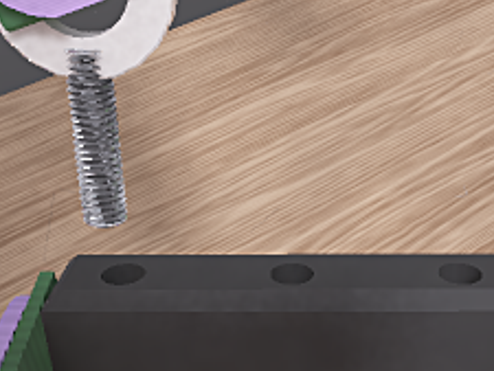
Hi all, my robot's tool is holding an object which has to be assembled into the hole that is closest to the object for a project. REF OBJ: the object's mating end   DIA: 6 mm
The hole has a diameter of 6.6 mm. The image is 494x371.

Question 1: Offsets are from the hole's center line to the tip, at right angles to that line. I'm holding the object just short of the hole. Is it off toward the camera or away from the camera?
It's off toward the camera.
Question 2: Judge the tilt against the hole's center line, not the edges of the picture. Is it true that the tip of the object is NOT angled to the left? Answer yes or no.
no
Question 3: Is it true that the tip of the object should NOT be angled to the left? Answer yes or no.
yes
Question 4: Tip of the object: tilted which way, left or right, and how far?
2° to the left
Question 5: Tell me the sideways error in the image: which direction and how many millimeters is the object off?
Left, 1.3 mm
